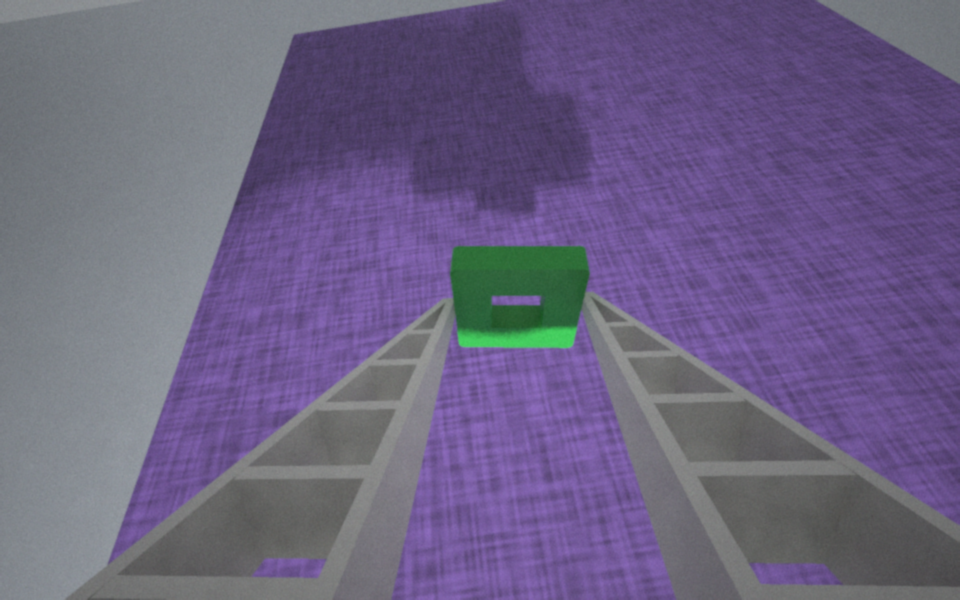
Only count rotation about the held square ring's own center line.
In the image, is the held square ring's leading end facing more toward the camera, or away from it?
away

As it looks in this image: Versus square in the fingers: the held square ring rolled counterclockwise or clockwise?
clockwise
